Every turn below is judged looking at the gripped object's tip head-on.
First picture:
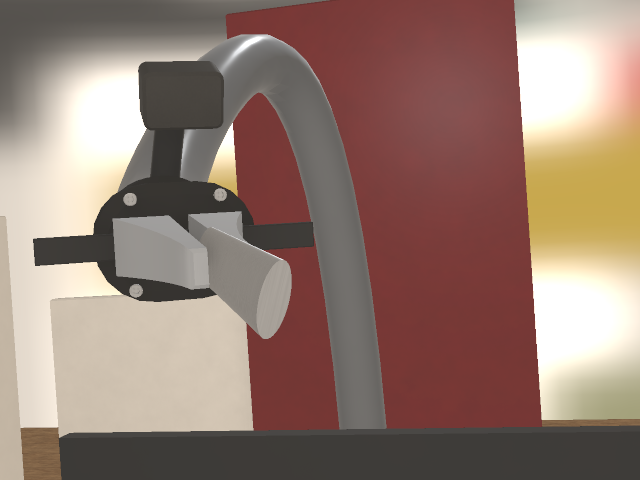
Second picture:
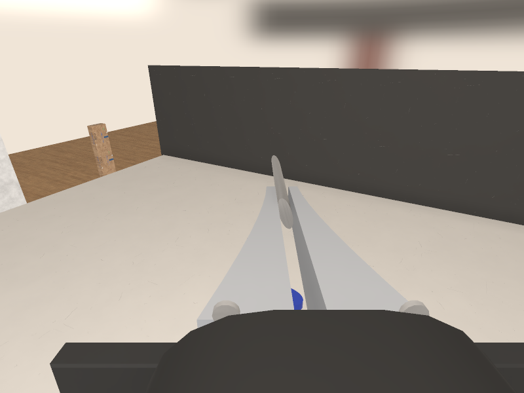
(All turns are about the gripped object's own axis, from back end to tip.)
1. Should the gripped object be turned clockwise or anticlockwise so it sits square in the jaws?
anticlockwise
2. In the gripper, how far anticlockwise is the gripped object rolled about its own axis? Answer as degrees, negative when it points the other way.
-17
